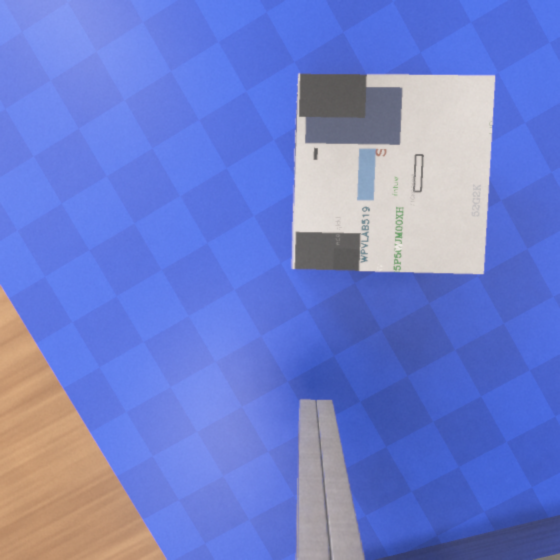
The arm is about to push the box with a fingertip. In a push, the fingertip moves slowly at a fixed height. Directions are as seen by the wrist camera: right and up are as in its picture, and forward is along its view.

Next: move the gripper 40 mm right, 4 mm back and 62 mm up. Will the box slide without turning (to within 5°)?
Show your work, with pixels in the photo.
The push goes from (314, 420) to (430, 246).
In the photo, it goes mostly up.
The center of mass is at (376, 188). Projected to the push's height, it's at (381, 183).
The push's line passes right of the center of mass.
Pushing up, right of the center of mass, turns it counterclockwise.
Answer: No

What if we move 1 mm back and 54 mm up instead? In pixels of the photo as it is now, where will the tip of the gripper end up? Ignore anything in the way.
(314, 270)

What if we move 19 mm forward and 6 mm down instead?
(309, 412)
